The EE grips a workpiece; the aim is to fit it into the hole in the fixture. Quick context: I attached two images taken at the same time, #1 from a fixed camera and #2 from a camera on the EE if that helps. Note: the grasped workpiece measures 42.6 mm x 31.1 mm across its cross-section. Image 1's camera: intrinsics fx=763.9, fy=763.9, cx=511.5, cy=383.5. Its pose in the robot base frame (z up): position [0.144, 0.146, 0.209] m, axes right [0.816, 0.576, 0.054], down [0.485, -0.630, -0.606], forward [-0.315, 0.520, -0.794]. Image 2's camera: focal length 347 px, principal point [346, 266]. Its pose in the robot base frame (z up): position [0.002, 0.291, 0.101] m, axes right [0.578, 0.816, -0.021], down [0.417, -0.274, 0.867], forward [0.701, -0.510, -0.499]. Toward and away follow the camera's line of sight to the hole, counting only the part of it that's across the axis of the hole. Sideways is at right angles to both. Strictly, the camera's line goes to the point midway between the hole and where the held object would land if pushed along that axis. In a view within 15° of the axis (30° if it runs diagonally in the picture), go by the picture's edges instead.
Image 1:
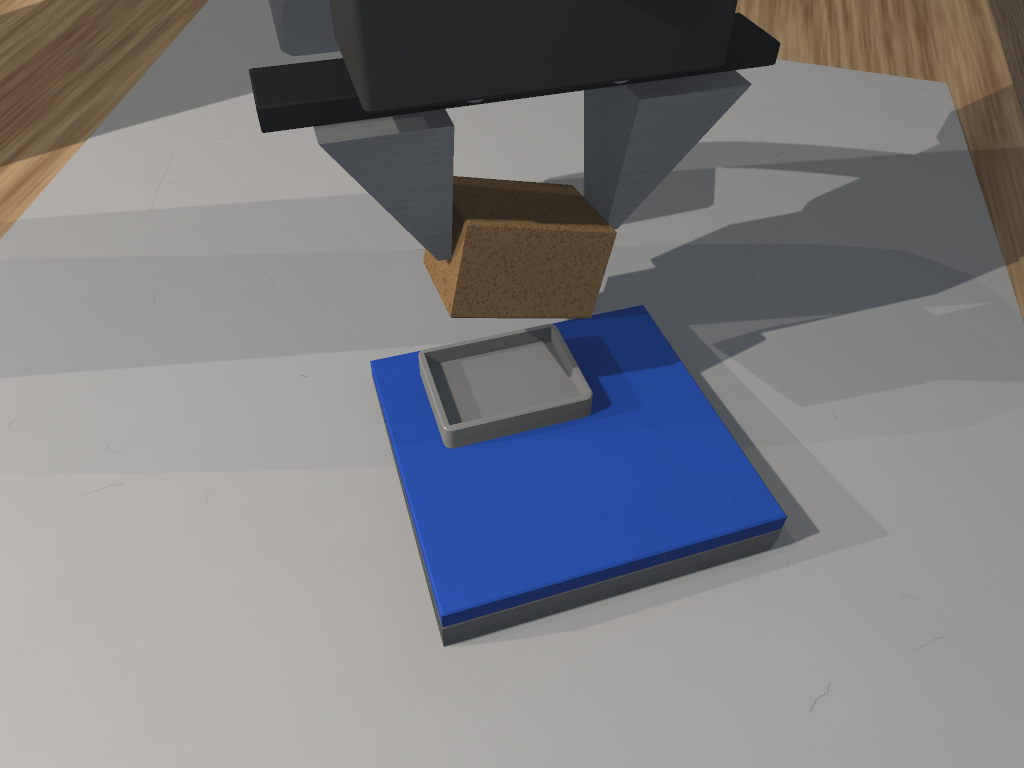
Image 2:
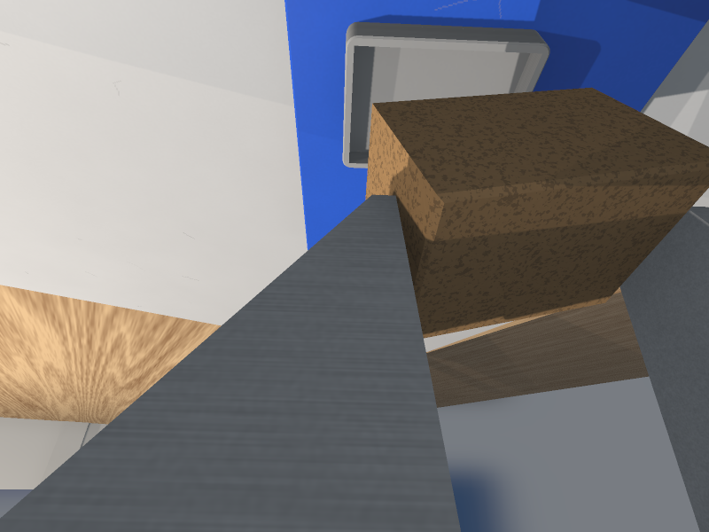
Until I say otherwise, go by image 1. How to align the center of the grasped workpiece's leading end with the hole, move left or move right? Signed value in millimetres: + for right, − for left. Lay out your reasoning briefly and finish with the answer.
Leading end at [505, 291], hole at [503, 372]
Gap along the axis ≈ 29.1 mm
Pushed straight in, it lands at [504, 362]
Its miss has a component of 0.5 px right
Scale that way ≈ 3.13 px/mm
Offset = 0.5 / 3.13 = 0.2 mm
So: -0.2
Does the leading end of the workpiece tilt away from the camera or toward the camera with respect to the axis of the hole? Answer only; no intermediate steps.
Toward
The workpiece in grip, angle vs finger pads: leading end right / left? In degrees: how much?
Left, 14°
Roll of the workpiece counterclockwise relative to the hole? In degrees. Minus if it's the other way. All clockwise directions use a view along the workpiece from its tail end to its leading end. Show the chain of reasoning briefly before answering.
Across its leading end, its midline runs from [438, 290] to [567, 292]
Matched to the hole, that would run from [438, 290] to [567, 292]
So it's rolled about 0°
So: 0
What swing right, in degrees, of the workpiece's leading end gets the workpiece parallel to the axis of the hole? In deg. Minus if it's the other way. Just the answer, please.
11
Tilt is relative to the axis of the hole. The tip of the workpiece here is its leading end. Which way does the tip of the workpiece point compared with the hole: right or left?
Left
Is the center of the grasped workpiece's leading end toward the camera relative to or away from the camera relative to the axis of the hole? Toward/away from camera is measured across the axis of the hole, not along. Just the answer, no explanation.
Away
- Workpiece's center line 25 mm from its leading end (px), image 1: [523, 212]
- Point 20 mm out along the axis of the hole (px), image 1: [504, 325]
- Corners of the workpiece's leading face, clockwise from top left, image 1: [425, 265], [550, 269], [586, 318], [452, 318]
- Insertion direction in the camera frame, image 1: [-0.02, 0.69, 0.72]
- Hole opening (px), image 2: [432, 115]
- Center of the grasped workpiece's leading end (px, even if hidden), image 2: [463, 171]
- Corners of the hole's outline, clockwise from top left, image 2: [354, 45], [542, 53], [491, 168], [348, 163]
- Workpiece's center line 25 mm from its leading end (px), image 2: [533, 251]
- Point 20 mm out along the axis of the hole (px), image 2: [443, 161]
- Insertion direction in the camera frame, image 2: [0.02, -0.80, 0.60]
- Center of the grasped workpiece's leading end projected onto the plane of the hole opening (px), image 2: [442, 99]
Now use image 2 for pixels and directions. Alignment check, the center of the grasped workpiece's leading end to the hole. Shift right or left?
Left
